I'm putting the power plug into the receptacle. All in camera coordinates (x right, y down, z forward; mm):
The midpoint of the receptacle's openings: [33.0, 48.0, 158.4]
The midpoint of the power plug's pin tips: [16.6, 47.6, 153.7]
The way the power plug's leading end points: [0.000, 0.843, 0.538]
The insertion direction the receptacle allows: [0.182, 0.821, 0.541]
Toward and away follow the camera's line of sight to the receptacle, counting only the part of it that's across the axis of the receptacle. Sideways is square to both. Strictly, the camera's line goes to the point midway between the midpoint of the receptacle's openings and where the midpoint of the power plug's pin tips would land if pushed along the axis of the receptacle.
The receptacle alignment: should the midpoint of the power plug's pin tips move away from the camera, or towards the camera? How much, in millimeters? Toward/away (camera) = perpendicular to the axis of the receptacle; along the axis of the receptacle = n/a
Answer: Away, 3.9 mm
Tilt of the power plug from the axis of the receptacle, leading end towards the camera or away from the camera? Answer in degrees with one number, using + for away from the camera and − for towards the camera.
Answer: -1
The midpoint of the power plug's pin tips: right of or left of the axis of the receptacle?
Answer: Left
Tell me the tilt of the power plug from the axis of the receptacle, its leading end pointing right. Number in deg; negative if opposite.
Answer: -10
